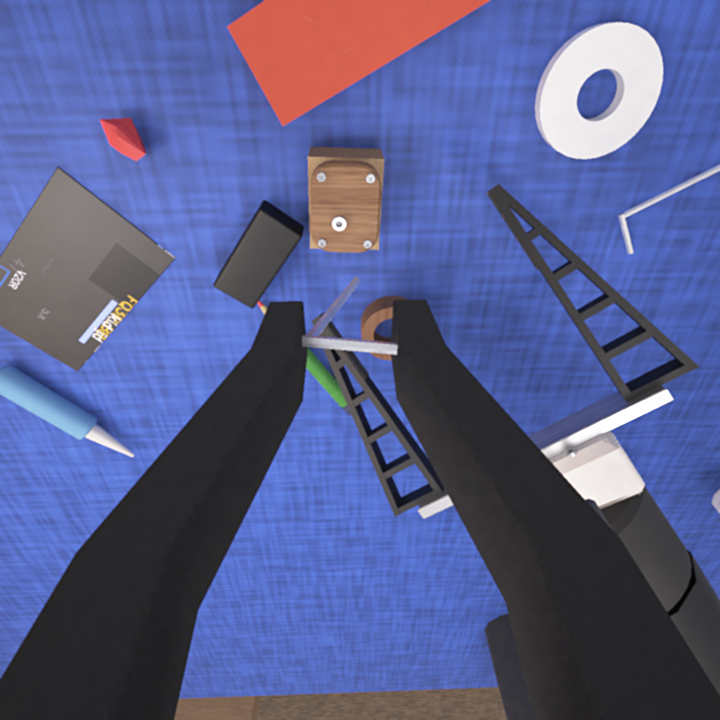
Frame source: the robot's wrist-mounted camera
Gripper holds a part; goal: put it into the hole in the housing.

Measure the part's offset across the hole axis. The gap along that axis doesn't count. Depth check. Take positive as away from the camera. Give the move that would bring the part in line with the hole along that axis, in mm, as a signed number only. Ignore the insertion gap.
-7.4
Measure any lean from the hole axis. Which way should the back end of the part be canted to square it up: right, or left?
It should be canted right.
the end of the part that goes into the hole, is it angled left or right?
right
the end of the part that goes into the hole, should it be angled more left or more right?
left
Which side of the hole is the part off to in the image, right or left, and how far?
Right, 7.4 mm
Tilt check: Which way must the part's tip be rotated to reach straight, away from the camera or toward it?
The tip must be rotated 12° toward the camera.
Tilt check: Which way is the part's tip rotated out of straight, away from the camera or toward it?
The tip is rotated 12° away from the camera.
